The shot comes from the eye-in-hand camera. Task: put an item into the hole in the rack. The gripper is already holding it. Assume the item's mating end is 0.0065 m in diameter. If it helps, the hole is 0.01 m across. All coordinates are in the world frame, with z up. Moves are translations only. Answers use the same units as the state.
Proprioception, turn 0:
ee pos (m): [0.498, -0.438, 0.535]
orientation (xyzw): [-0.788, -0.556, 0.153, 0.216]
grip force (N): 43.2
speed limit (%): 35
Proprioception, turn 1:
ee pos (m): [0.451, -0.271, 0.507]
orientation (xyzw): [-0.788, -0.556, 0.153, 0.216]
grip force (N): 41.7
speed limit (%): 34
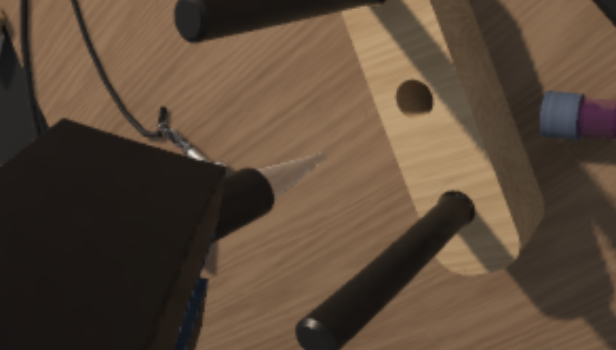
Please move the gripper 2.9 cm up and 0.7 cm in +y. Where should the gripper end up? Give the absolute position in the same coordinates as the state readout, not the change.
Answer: [0.451, -0.264, 0.536]

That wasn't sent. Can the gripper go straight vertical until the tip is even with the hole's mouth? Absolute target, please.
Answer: [0.451, -0.271, 0.467]

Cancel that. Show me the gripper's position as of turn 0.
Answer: [0.498, -0.438, 0.535]
